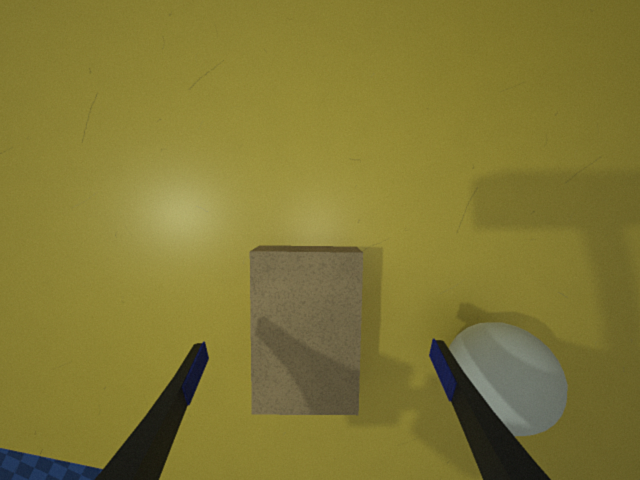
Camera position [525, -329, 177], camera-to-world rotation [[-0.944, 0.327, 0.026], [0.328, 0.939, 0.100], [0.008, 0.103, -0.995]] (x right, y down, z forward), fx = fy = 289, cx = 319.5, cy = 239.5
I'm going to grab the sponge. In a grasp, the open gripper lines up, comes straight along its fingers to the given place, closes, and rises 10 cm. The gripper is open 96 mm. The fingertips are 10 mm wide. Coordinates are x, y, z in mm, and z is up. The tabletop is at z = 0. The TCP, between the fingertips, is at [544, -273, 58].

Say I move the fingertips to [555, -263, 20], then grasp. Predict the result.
It's held firmly, and lifts cleanly.

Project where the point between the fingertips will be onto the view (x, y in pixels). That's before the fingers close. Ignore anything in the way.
[306, 338]

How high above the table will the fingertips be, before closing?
20 mm
